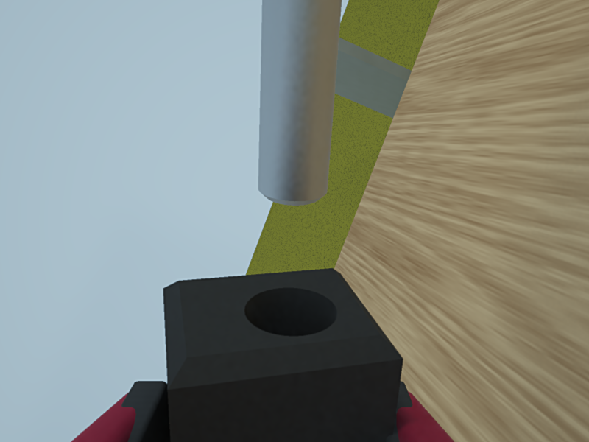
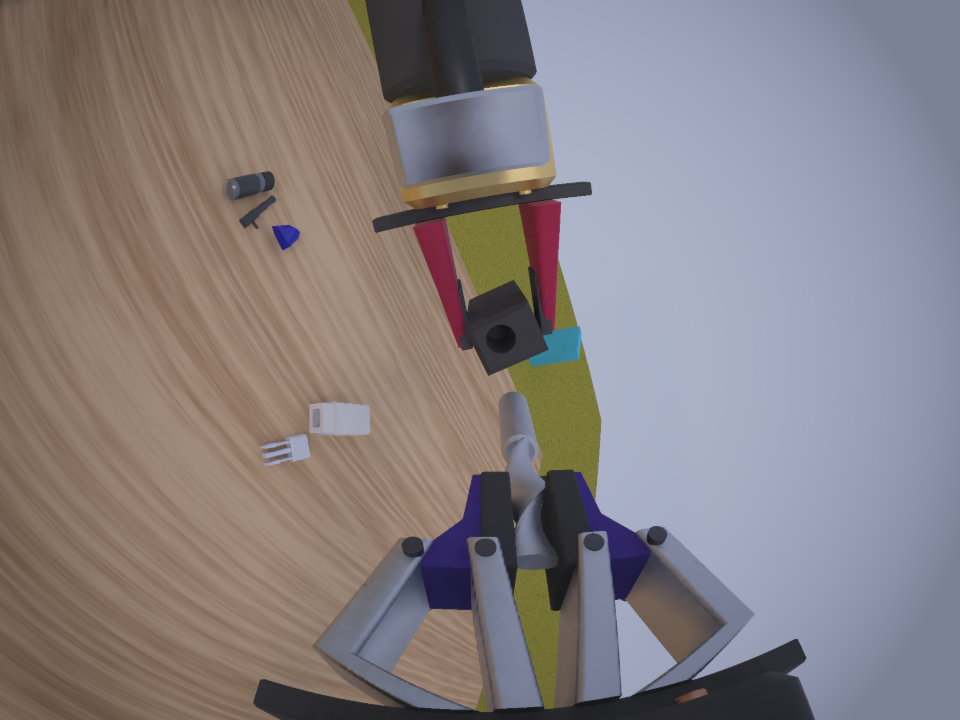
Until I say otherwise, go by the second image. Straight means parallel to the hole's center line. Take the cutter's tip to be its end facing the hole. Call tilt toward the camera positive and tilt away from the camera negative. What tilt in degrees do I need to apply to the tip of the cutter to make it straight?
+2°
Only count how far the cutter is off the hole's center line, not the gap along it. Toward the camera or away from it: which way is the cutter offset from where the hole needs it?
Away
